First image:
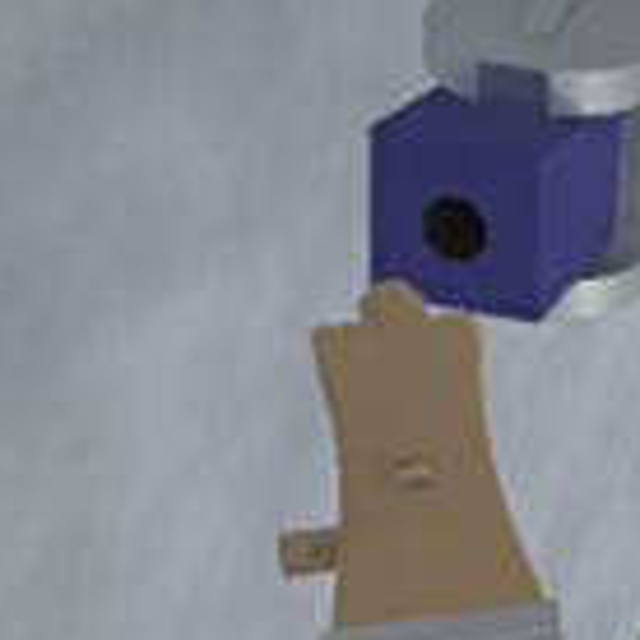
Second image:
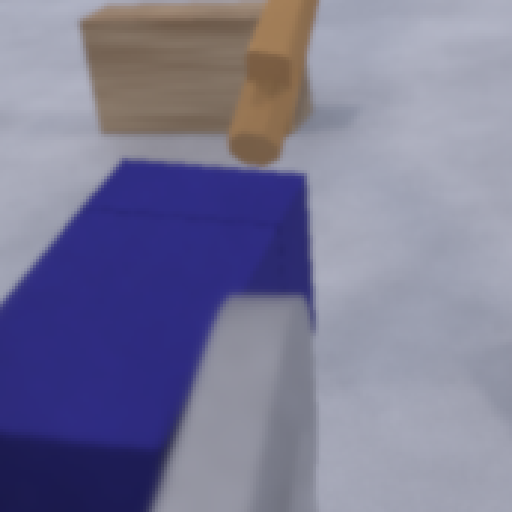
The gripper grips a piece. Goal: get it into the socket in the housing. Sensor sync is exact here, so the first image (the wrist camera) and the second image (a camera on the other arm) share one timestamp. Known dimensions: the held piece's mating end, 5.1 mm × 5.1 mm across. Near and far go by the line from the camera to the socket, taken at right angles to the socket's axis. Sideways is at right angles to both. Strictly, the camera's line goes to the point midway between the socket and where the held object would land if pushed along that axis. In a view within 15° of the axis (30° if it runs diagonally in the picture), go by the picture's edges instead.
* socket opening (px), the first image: (454, 229)
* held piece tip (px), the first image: (392, 310)
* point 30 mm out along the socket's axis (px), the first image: (330, 333)
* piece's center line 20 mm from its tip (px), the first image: (408, 413)
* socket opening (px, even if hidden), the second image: (223, 243)
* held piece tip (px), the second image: (253, 150)
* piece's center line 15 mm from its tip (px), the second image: (284, 41)
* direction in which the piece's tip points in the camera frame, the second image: [-0.11, 0.74, -0.66]
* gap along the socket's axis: 16 mm
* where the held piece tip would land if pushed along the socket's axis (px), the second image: (195, 241)
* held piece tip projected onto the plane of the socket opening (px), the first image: (453, 256)
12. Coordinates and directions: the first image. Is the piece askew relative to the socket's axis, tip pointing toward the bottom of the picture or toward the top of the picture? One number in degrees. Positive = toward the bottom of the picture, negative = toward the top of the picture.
-6
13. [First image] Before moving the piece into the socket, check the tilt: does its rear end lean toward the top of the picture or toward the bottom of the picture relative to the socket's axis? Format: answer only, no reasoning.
down
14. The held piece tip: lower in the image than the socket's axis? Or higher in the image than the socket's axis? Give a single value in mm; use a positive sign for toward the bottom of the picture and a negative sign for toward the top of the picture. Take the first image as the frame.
2
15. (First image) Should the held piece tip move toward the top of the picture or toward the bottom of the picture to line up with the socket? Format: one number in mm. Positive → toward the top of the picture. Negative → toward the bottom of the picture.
2
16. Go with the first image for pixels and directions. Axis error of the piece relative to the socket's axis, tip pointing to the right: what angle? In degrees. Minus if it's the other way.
-21
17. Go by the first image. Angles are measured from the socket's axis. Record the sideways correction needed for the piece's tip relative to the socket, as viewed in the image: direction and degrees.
Right, 21°
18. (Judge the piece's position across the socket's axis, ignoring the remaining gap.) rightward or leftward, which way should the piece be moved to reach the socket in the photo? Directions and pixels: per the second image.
rightward
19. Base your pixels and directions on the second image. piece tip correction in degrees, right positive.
-13
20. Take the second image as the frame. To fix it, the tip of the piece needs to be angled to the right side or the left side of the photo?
It needs to be angled to the left side.
